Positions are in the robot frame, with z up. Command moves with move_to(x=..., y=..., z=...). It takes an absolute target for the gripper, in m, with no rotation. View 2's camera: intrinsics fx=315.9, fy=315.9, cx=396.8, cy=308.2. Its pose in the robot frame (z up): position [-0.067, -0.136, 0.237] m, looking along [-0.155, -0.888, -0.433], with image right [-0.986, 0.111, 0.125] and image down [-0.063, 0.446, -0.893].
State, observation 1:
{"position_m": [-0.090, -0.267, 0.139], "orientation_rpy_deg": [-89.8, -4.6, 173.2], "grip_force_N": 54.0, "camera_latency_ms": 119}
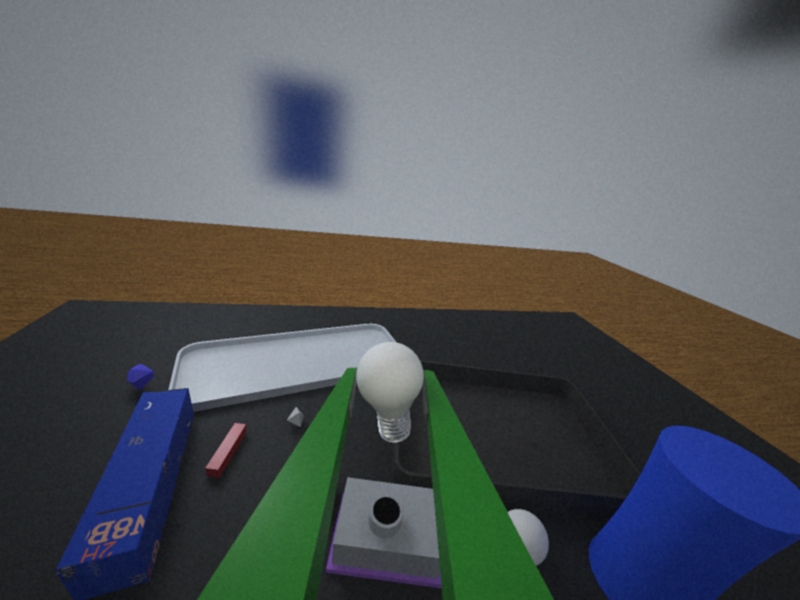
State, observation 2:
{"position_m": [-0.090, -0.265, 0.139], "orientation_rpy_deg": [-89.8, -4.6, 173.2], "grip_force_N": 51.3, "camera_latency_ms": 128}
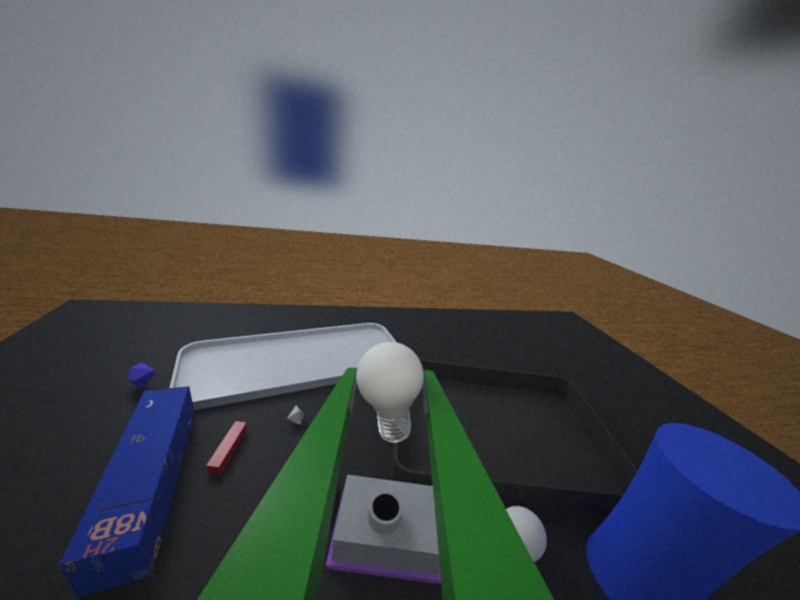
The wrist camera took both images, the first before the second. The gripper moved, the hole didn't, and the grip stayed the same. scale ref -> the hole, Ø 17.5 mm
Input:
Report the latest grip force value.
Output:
51.3 N

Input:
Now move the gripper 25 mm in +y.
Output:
move_to(x=-0.090, y=-0.240, z=0.139)
